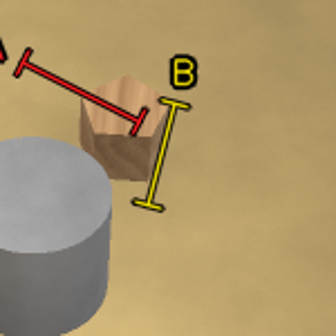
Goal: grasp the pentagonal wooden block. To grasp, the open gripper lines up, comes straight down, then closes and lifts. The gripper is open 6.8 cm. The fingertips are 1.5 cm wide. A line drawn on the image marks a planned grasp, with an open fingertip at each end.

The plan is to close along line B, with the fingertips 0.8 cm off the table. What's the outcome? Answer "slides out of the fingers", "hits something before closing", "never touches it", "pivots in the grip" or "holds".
holds
